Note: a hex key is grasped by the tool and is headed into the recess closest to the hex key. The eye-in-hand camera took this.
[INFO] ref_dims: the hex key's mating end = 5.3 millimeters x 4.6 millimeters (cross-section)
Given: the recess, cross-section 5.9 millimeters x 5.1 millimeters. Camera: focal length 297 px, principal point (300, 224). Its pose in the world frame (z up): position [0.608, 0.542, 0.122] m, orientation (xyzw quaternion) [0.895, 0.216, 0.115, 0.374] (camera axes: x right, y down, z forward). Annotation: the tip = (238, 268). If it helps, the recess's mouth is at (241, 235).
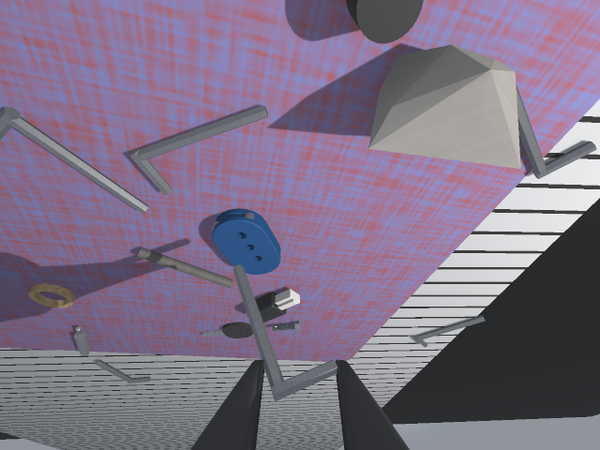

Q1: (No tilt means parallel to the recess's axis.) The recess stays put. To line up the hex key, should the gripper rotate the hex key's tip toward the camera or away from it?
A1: Rotate the tip 11° toward the camera.

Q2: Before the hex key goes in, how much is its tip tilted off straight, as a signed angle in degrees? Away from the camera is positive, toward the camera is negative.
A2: +11°

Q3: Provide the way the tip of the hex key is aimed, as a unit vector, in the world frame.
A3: [-0.25, -0.26, -0.93]

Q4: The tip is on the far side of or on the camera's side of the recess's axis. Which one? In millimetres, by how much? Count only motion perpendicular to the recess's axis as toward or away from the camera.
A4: Camera's side, 1 mm

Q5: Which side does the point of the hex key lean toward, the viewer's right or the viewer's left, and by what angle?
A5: The viewer's left, 18°

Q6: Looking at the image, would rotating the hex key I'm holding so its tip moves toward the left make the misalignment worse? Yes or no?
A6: Yes

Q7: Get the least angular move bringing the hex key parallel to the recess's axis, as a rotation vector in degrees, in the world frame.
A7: [15, -15, 0]

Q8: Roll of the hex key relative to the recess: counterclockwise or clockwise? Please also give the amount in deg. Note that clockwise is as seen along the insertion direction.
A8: Hard to tell from this view: probably between 37° clockwise and 0°. A closer look or another angle would help.

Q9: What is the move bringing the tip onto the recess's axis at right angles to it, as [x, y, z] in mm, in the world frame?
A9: [-0.1, -0.6, 0.0]
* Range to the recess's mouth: 17.0 cm
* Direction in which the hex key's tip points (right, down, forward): [-0.38, -0.58, 0.72]
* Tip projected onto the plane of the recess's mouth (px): (242, 235)
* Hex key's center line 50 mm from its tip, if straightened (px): (225, 373)
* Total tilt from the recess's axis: 21°
